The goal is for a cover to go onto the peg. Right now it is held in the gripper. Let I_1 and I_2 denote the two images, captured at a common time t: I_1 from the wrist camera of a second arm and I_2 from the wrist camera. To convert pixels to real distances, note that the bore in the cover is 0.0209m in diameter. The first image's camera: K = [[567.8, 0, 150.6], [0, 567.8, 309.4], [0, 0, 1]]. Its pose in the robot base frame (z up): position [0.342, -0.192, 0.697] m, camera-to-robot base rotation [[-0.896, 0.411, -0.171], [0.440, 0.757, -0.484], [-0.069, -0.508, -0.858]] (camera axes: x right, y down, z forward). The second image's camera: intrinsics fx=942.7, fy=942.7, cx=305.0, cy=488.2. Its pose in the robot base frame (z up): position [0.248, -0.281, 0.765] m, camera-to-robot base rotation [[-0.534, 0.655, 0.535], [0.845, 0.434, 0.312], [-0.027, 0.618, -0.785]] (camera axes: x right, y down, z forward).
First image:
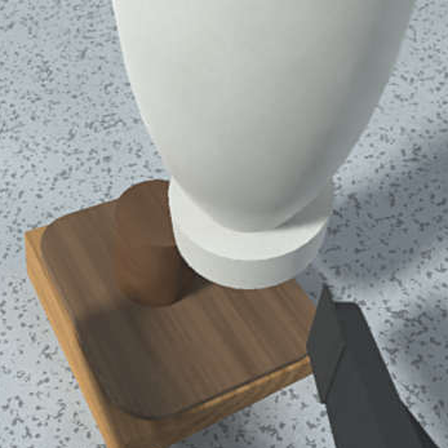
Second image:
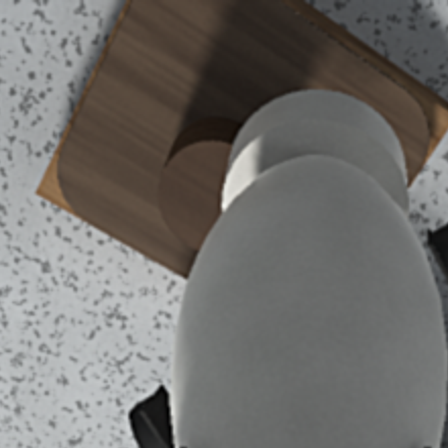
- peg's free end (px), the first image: (160, 211)
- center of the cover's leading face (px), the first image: (248, 223)
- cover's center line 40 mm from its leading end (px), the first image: (256, 62)
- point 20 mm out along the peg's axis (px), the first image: (168, 134)
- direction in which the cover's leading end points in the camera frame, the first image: [0.13, 0.42, 0.90]
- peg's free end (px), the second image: (213, 198)
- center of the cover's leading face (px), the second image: (316, 178)
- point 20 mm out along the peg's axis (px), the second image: (208, 232)
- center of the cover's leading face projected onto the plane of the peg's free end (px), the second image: (315, 173)
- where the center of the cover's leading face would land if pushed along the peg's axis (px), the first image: (244, 235)
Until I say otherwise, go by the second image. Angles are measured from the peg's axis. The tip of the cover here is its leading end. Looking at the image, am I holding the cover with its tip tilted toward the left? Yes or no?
No
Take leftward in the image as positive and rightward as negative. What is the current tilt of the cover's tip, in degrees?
-4°
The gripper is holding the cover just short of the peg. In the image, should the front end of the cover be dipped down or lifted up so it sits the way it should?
down
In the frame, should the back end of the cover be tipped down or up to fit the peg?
up
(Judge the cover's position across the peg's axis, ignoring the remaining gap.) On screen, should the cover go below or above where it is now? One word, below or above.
below
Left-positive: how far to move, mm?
17.8 mm
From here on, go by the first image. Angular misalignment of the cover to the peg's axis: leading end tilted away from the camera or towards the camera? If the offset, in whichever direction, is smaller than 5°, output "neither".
away
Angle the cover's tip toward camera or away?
toward
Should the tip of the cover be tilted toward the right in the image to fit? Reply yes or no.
no
